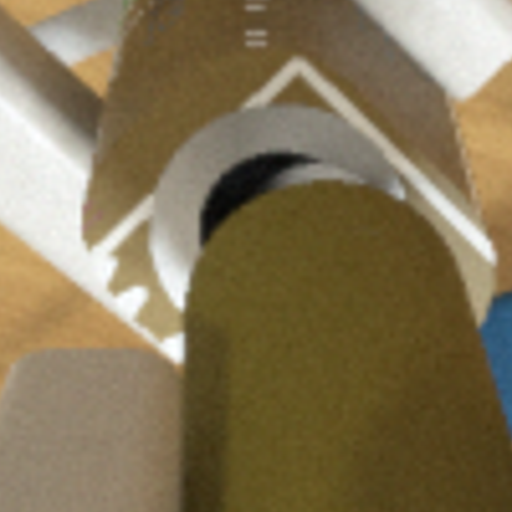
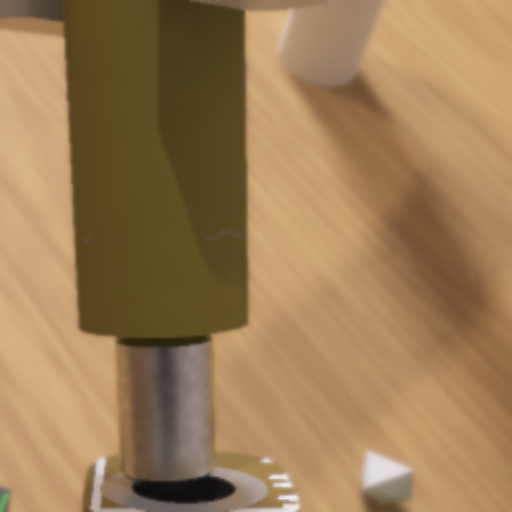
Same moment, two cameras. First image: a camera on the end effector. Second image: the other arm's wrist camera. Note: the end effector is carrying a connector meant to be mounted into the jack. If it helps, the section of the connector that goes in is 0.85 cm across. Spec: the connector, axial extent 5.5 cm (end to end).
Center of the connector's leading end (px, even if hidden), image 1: [313, 231]
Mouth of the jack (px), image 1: [279, 228]
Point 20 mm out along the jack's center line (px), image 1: [283, 370]
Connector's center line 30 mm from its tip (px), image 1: [343, 445]
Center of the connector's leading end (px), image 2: [168, 480]
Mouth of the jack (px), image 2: [183, 488]
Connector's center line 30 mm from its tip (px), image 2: [157, 131]
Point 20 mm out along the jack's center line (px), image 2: [186, 258]
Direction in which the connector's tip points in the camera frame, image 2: [0.04, 0.97, 0.23]
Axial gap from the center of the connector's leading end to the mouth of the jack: 0.03 cm
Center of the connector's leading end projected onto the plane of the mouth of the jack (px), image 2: [168, 483]
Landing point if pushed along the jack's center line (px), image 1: [313, 230]
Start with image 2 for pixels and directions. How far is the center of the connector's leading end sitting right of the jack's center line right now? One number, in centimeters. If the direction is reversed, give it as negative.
-0.14
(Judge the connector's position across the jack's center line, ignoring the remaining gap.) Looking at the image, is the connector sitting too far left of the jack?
Yes
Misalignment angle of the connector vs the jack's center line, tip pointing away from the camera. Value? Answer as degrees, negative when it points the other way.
+0.4
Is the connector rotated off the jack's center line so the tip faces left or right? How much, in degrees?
Right, 2.1°
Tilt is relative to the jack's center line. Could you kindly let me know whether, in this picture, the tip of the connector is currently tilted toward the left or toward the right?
The tip is tilted toward the right.
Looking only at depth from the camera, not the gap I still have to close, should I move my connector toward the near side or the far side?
Toward the near side.
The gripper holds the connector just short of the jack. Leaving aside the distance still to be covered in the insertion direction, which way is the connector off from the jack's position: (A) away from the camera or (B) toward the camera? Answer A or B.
A
